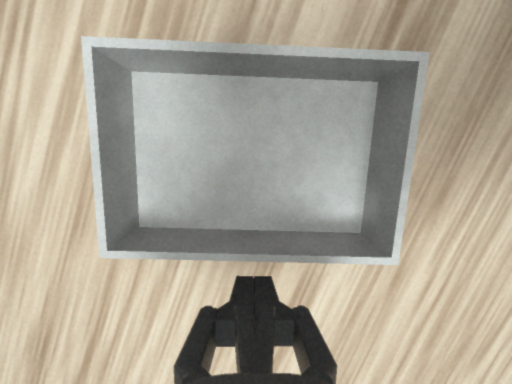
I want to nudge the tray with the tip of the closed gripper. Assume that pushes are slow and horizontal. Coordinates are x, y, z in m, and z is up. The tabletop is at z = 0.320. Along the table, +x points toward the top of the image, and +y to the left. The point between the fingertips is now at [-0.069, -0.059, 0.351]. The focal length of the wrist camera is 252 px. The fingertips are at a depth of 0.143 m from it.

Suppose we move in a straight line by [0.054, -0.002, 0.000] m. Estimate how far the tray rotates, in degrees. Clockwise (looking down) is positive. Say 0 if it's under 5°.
0

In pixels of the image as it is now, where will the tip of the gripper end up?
[257, 191]
